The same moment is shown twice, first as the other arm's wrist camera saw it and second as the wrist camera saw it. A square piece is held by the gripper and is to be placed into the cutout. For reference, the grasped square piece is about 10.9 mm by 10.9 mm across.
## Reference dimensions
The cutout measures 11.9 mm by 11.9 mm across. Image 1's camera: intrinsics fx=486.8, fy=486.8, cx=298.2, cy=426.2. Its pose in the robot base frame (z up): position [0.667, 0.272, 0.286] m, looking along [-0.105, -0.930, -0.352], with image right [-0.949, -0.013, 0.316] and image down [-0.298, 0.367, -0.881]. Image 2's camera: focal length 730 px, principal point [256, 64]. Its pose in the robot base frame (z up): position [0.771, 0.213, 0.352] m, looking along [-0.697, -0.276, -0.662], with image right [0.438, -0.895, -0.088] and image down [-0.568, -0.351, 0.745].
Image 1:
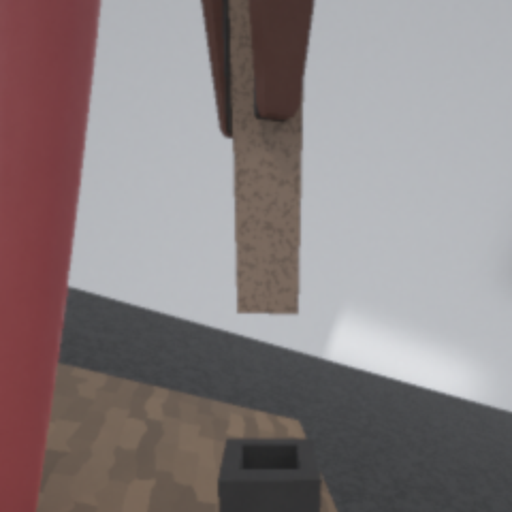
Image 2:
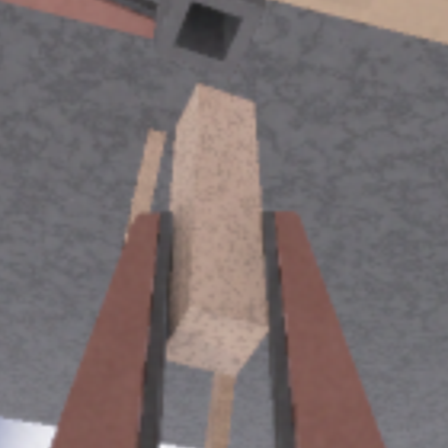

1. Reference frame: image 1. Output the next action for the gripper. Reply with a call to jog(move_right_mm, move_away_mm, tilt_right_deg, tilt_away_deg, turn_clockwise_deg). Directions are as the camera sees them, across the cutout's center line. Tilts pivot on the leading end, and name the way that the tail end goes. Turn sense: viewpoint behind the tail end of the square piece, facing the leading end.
jog(0.2, -1.6, 0, 0, -2)

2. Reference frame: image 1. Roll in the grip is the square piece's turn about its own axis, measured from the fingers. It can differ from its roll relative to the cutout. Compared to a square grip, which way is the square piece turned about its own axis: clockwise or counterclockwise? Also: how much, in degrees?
23° clockwise
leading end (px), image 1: [269, 309]
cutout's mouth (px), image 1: [269, 456]
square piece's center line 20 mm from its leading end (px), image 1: [269, 191]
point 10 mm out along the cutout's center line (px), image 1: [269, 410]
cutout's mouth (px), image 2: [207, 32]
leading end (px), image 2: [214, 115]
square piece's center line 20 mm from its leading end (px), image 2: [214, 190]
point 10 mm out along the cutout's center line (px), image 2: [207, 56]
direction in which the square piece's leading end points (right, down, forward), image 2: [-0.04, -0.54, 0.84]
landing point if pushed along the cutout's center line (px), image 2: [215, 33]
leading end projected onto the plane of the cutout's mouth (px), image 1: [269, 453]
